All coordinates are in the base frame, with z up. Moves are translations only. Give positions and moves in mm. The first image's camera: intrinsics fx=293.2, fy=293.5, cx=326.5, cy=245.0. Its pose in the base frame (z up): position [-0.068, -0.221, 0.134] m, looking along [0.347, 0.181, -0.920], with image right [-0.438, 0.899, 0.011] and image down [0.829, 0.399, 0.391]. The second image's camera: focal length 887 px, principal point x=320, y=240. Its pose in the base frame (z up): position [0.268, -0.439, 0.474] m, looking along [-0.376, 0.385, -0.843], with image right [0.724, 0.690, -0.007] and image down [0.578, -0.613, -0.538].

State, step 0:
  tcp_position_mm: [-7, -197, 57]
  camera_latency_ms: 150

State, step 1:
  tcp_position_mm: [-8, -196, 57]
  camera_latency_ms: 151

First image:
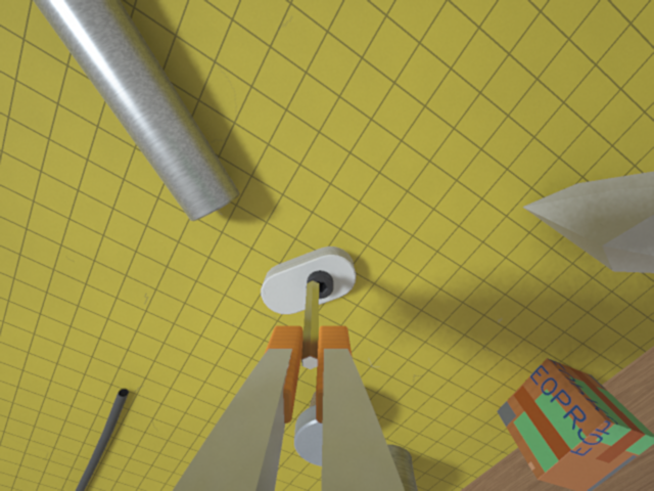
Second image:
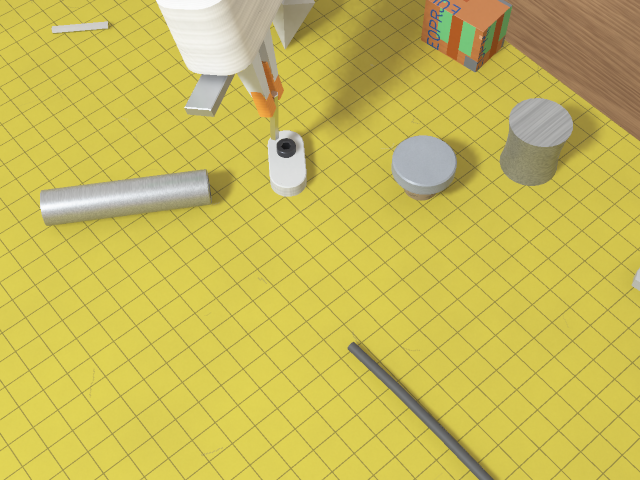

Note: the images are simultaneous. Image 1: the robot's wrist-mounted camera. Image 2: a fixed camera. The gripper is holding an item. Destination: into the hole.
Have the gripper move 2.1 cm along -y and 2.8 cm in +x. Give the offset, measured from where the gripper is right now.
[28, -21, 0]

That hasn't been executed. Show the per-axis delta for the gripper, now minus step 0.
[-1, 1, 0]

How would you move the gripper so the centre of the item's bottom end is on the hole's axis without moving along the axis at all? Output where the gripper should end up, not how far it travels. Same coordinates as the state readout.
[-3, -191, 57]
